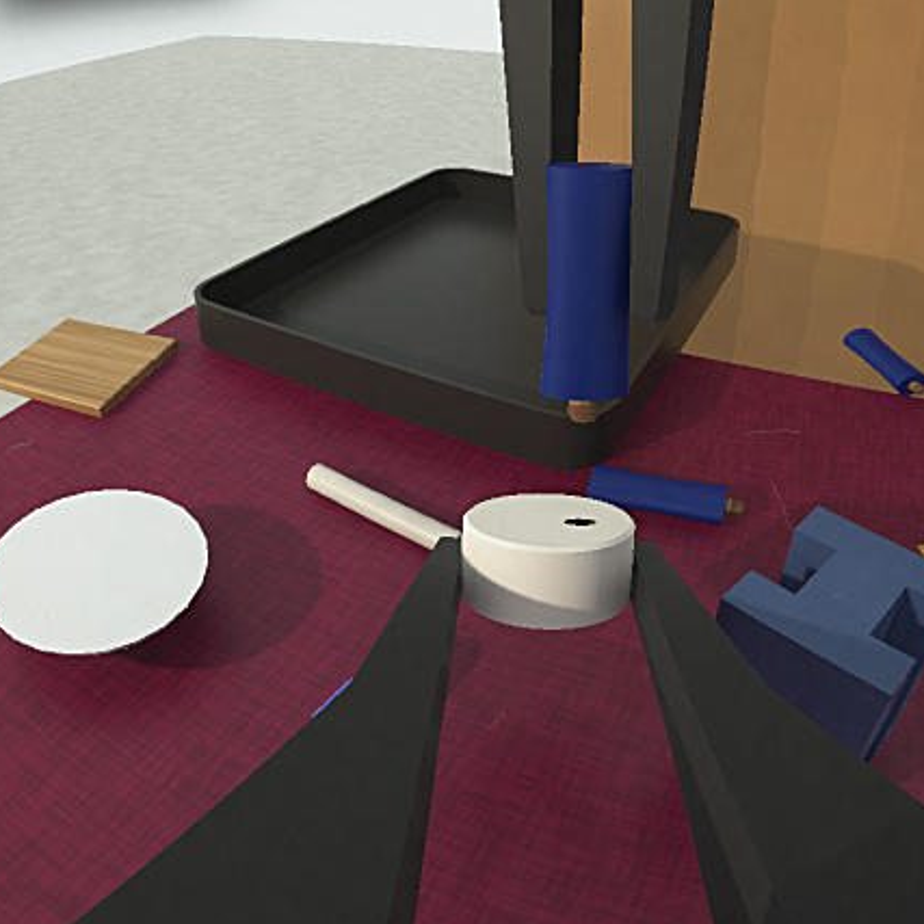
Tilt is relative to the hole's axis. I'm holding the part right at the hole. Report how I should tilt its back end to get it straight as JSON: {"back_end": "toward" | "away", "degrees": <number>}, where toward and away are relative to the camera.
{"back_end": "away", "degrees": 13}
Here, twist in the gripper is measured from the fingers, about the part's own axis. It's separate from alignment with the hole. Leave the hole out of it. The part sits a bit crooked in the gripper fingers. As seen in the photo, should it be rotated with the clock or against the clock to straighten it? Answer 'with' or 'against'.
with
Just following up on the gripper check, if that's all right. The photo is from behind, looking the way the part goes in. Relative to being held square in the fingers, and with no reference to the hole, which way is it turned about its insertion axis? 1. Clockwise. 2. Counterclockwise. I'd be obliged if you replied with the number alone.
2
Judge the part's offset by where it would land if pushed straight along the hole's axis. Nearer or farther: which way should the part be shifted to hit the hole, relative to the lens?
Farther
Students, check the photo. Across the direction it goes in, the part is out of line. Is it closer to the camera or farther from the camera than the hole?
Closer
